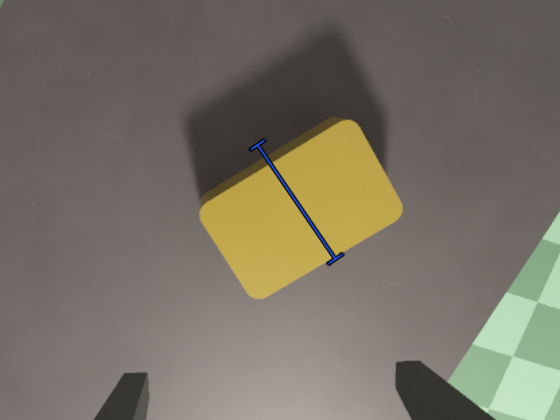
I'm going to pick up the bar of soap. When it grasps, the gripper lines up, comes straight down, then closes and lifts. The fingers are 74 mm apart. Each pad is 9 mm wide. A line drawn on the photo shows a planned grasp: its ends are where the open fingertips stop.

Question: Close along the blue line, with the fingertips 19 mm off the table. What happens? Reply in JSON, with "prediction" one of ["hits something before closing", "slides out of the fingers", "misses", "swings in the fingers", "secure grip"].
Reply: {"prediction": "secure grip"}
